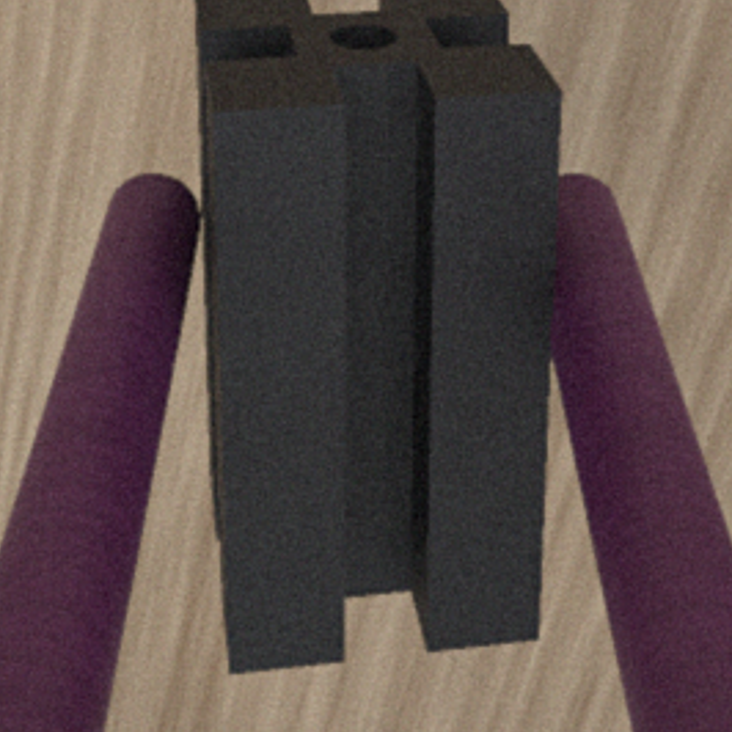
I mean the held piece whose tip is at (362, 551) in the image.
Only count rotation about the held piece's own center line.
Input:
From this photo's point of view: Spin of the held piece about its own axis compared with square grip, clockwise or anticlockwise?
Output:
anticlockwise

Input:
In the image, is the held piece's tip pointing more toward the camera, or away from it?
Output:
away

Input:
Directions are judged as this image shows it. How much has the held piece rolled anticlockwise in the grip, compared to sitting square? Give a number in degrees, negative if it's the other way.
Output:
9
